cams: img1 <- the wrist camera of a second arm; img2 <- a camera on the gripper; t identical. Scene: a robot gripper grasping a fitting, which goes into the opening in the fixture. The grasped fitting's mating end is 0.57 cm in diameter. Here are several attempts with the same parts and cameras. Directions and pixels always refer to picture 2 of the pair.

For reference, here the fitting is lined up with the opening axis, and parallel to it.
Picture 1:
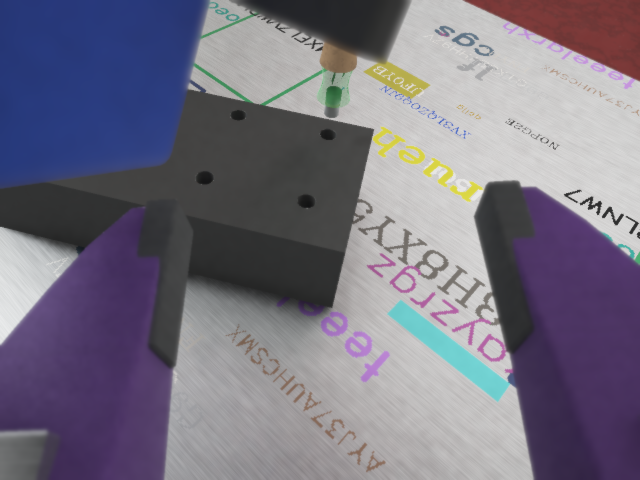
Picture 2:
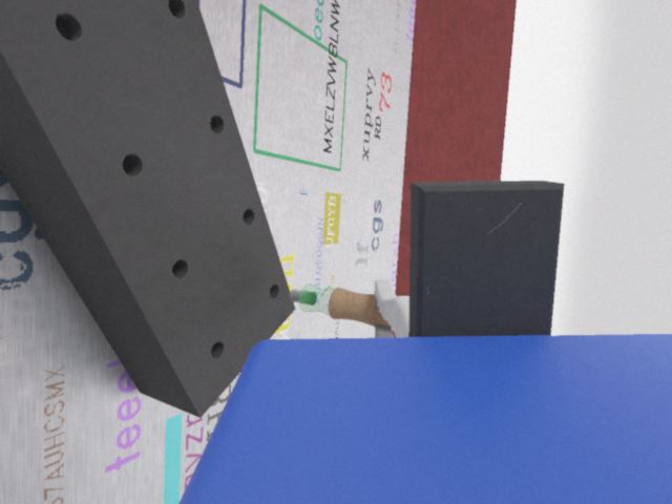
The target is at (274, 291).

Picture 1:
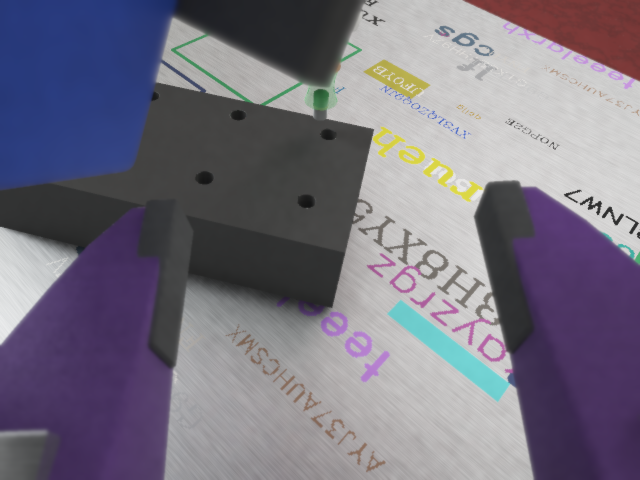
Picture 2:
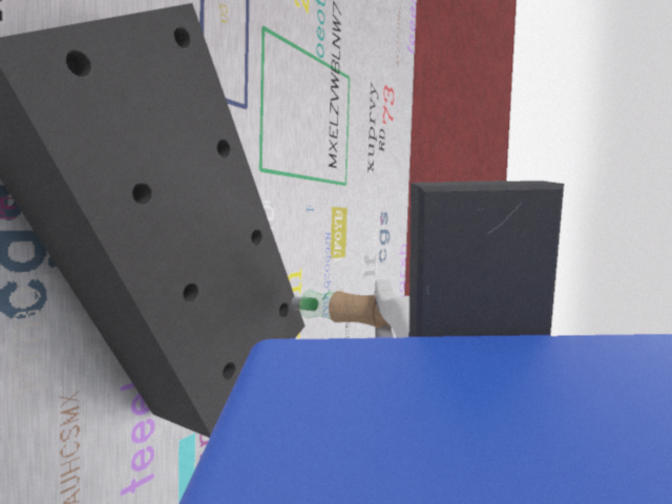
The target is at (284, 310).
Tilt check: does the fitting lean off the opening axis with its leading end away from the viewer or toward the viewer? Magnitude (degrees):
away, 2°
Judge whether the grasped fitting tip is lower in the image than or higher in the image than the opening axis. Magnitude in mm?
higher, 4.0 mm
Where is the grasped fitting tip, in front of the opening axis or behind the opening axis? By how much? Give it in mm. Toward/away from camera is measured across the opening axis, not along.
in front, 2.0 mm
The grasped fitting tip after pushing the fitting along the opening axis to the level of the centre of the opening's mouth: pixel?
(282, 300)
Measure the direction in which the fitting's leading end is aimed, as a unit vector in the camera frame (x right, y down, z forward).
[-0.84, -0.01, 0.55]
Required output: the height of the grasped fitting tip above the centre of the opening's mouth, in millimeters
6.8 mm

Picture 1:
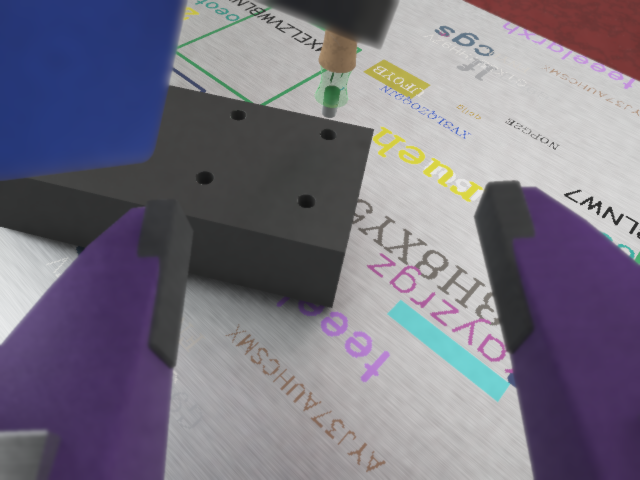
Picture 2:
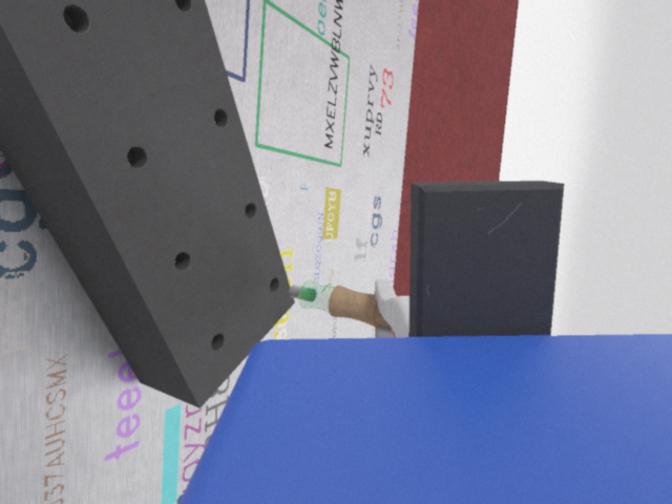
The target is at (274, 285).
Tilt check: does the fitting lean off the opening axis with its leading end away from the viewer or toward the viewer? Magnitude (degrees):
toward, 1°
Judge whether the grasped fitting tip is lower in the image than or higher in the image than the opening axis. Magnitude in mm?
lower, 0.8 mm
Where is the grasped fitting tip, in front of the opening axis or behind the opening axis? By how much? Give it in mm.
in front, 1.9 mm
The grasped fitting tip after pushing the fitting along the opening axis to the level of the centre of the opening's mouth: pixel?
(271, 286)
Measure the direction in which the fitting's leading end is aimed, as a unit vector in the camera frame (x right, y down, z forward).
[-0.86, -0.14, 0.49]
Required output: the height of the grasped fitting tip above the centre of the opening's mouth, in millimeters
11.6 mm

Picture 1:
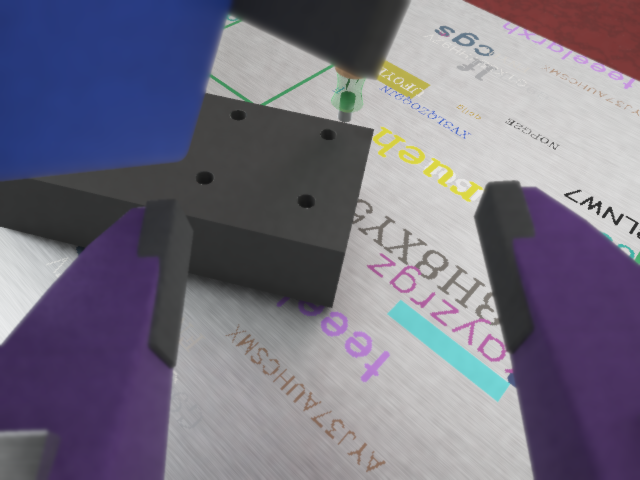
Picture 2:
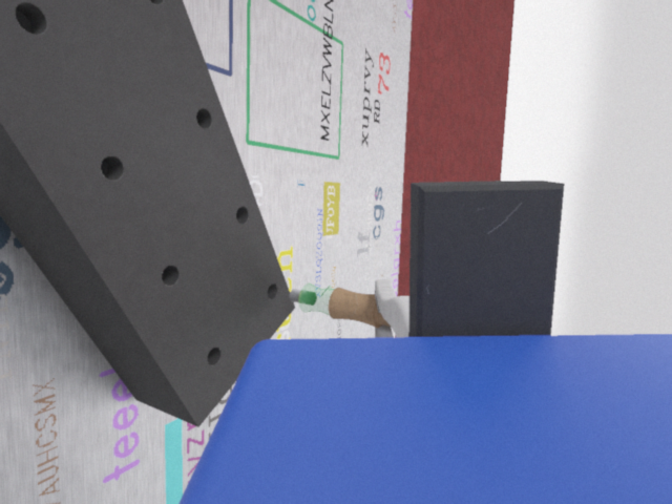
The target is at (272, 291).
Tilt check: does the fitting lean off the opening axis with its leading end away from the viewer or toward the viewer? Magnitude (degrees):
0°
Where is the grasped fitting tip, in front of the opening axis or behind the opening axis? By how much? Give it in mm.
behind, 7.0 mm
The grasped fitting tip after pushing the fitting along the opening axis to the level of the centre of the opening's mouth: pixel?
(282, 293)
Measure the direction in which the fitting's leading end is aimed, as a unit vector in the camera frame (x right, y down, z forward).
[-0.86, -0.09, 0.51]
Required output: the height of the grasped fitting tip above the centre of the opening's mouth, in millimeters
5.8 mm

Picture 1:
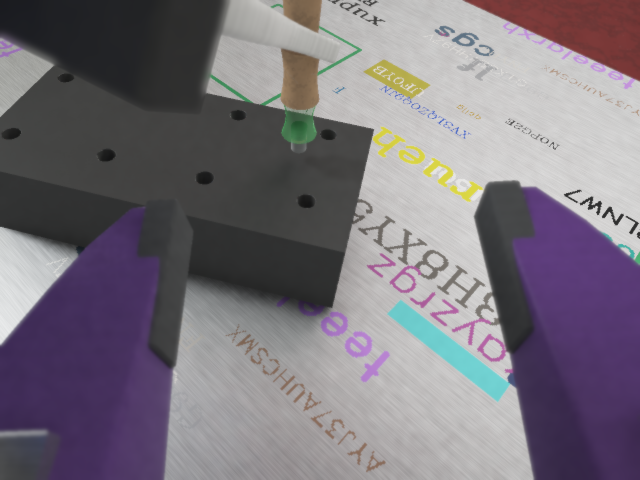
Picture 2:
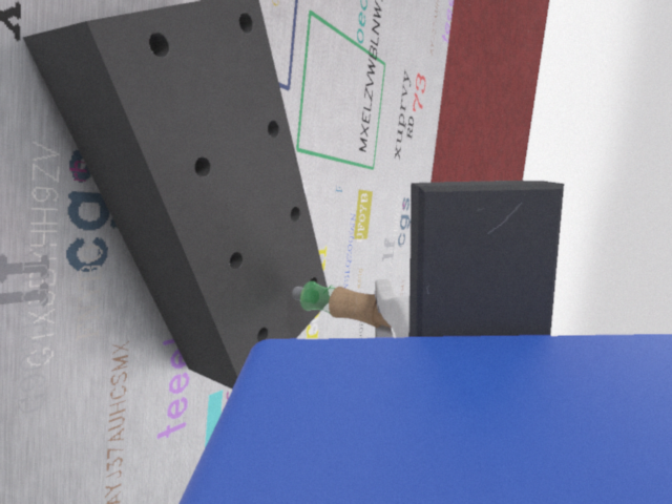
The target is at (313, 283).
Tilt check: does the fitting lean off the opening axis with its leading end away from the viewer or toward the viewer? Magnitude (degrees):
away, 2°
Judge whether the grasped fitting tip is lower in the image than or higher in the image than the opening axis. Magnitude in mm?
lower, 5.9 mm
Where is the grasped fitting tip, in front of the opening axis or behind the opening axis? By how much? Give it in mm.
in front, 18.0 mm
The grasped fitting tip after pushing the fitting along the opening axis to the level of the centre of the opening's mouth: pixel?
(287, 290)
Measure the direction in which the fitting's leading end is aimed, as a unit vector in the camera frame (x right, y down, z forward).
[-0.82, -0.11, 0.55]
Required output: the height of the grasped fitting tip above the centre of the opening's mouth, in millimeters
4.7 mm

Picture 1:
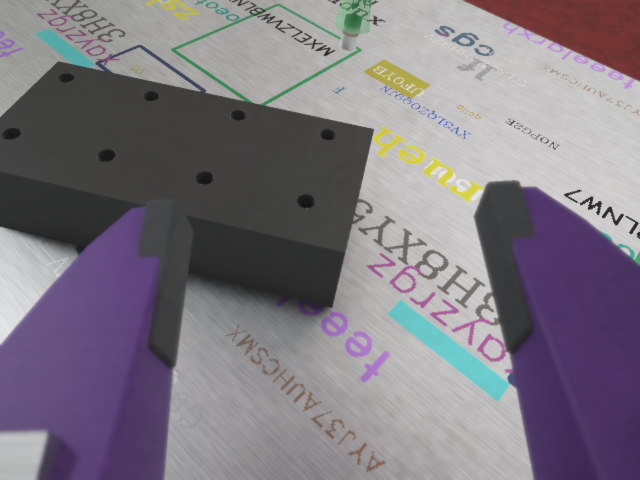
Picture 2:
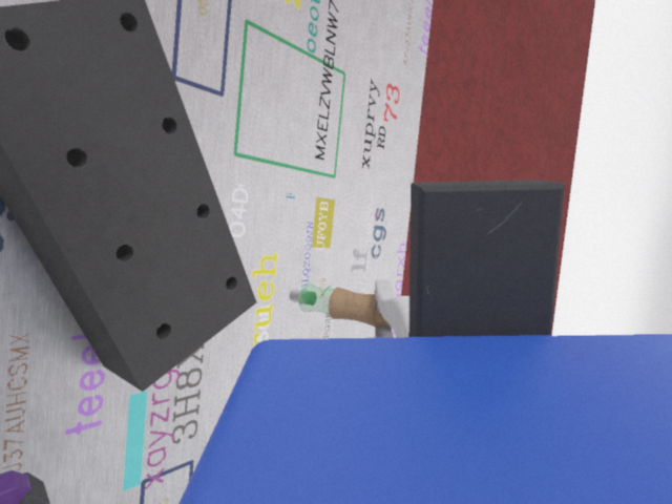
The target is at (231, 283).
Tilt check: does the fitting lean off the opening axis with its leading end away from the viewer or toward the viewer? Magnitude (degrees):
toward, 8°
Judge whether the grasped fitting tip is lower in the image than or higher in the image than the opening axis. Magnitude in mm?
higher, 2.0 mm
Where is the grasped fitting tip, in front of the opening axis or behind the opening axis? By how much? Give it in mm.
behind, 4.9 mm
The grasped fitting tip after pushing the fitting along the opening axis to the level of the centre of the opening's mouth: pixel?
(240, 281)
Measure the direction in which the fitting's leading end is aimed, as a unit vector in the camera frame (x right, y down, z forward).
[-0.86, -0.09, 0.51]
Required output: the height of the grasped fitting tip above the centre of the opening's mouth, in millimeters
35.6 mm
